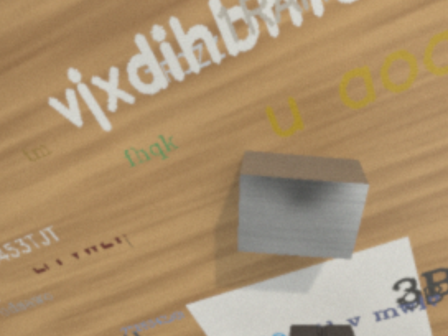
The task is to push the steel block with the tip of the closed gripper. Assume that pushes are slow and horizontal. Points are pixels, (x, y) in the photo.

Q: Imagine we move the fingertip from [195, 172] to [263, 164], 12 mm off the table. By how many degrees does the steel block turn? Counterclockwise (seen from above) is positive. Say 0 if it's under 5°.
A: -29
